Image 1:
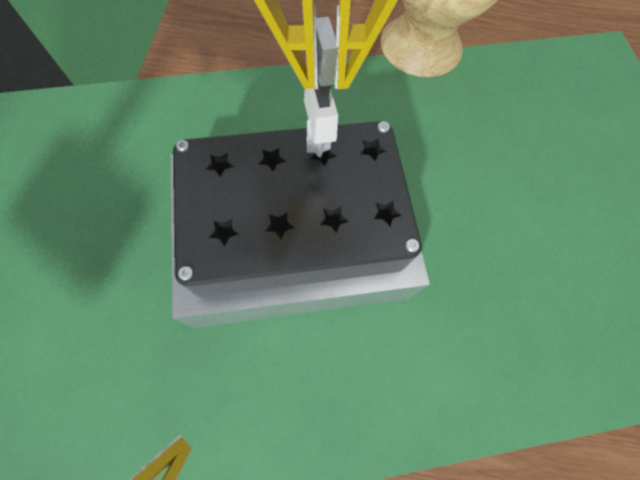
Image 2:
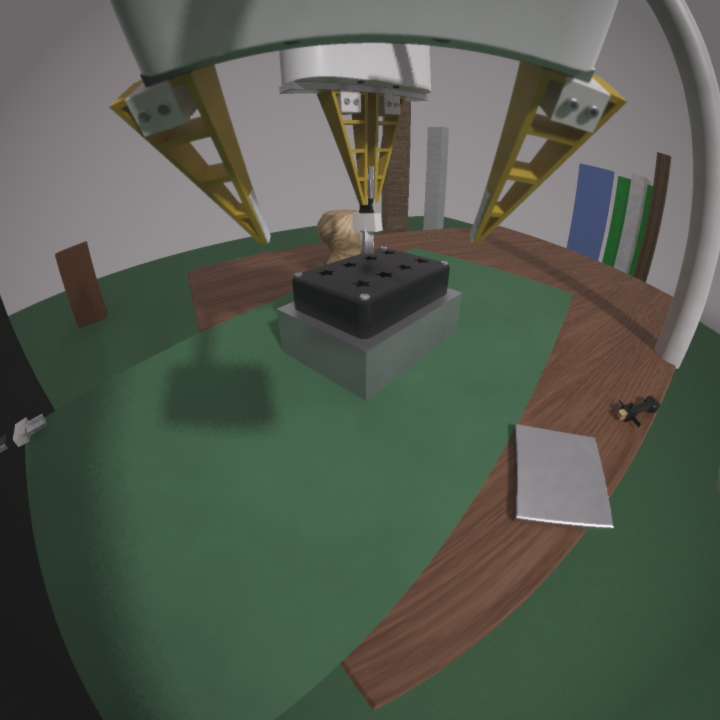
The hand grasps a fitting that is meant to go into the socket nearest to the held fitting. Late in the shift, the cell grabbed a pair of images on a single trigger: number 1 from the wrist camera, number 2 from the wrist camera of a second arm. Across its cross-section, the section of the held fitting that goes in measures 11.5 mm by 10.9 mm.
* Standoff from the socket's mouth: 5.7 mm
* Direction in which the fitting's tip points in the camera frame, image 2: [0.05, 0.85, 0.52]
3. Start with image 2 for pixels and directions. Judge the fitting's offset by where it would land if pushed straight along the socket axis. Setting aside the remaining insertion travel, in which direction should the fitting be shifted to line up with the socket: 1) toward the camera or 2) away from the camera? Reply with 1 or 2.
2
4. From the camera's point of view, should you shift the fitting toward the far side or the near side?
The far side
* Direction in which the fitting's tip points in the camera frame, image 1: [-0.04, 0.41, 0.91]
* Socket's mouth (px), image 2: [370, 258]
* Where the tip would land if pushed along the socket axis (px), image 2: [368, 258]
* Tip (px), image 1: [317, 147]
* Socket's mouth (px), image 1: [322, 153]
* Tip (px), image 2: [368, 252]
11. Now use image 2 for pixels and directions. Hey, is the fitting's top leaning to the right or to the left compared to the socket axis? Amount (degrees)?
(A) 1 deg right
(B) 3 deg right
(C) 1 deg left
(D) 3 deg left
D
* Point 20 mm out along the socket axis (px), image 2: [370, 235]
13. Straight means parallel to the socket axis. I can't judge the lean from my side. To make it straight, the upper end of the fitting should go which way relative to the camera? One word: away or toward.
toward
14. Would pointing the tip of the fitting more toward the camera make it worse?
Yes
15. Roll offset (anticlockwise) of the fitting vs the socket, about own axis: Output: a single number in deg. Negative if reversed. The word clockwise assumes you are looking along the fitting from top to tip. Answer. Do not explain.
3
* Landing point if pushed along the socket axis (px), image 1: [317, 154]
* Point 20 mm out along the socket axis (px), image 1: [325, 129]
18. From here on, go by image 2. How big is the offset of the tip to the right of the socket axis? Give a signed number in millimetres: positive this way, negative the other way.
-1.9
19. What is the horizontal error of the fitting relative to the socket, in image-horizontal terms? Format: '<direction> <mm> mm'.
left 1.9 mm
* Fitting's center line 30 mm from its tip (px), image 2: [366, 217]
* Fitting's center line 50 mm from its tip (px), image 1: [323, 62]
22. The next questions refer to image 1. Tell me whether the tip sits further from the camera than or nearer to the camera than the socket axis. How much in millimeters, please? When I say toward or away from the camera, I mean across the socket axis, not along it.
Nearer, 0.6 mm
